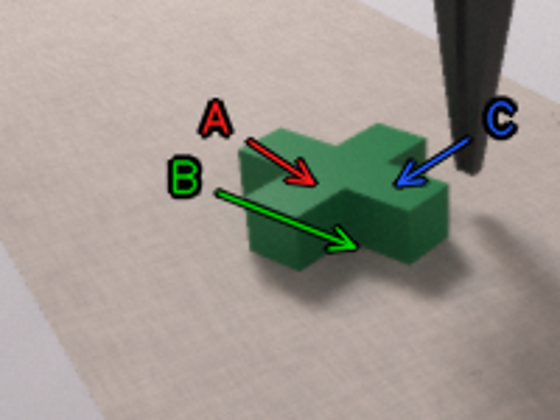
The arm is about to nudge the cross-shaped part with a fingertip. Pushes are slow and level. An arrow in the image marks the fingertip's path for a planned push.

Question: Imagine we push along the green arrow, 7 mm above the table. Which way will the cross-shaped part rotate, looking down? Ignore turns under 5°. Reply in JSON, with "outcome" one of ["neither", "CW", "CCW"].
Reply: {"outcome": "CCW"}
